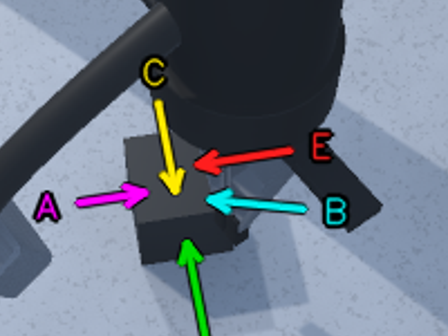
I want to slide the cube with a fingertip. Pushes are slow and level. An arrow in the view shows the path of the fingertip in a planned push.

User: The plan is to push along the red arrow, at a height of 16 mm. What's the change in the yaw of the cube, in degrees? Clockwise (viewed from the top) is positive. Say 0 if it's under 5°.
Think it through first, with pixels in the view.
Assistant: The push goes from [290, 150] to [198, 164].
In the view, it goes mostly left.
The center of mass is at [179, 195]. Projected to the push's height, it's at [179, 202].
The push's line passes above the center of mass.
Pushing left, above the center of mass, turns it counterclockwise.
Answer: -20
